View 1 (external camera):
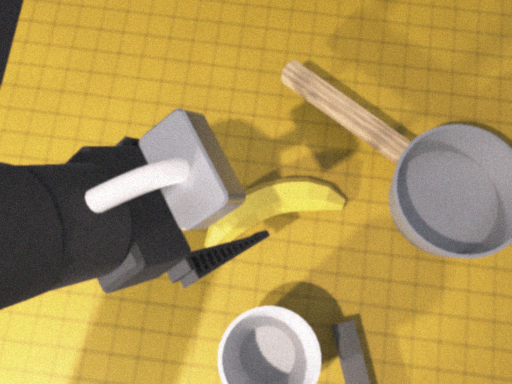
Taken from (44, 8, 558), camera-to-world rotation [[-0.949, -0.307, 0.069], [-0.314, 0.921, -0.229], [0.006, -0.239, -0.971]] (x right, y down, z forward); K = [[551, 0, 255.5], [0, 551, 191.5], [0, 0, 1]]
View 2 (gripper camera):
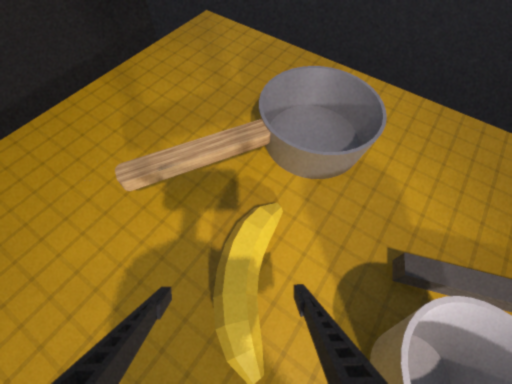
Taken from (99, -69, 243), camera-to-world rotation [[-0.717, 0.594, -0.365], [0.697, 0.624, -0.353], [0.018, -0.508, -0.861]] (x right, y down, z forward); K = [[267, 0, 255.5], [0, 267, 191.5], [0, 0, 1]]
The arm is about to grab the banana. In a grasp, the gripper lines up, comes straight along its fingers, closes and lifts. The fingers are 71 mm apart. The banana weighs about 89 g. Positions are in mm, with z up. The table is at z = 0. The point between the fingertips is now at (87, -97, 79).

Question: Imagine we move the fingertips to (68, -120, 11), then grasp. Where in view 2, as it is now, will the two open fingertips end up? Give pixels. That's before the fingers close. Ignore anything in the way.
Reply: (194, 271) and (277, 270)

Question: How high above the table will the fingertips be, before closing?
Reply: 11 mm

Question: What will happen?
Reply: It's held firmly, and lifts cleanly.

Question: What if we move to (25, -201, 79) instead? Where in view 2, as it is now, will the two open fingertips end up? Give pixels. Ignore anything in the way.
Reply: (160, 139) and (248, 138)

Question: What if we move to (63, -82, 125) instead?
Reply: (209, 260) and (366, 258)

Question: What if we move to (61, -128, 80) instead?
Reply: (176, 229) and (284, 227)

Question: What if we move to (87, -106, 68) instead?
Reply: (167, 284) and (279, 282)

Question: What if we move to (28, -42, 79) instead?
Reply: (309, 289) and (427, 287)

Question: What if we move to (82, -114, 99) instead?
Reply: (152, 257) and (281, 255)
